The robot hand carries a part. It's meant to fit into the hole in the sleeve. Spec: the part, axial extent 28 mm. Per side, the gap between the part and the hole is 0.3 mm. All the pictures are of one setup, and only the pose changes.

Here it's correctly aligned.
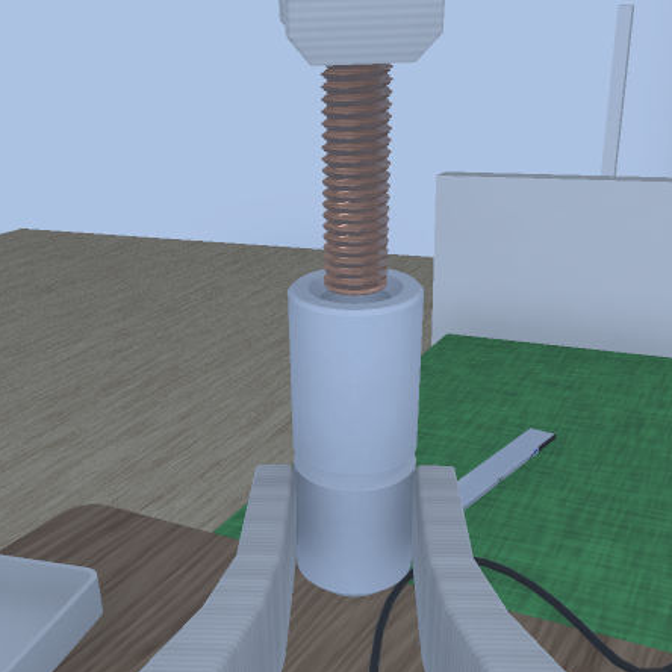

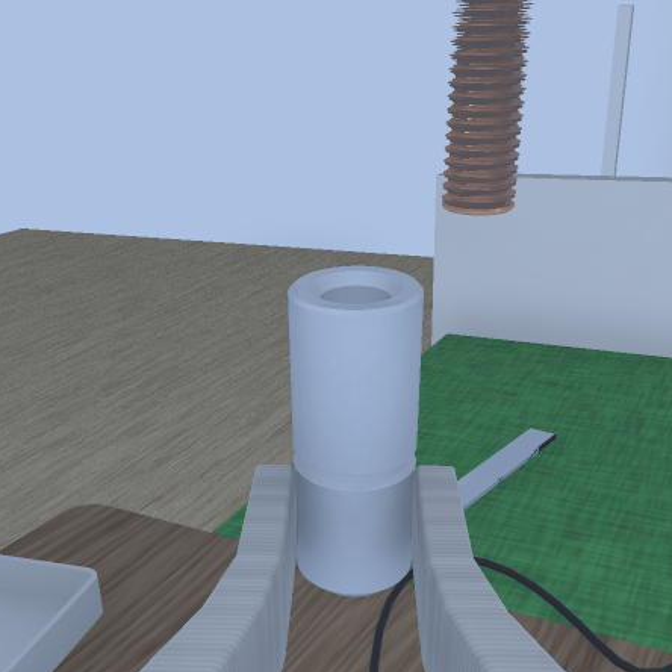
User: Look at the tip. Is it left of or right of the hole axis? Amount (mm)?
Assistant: right, 10.2 mm

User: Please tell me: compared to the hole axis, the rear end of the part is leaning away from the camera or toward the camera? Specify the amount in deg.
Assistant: away, 2°

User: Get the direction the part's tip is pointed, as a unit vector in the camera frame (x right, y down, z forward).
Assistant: [0.02, 0.87, 0.49]

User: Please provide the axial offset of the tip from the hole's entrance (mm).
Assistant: 8.6 mm
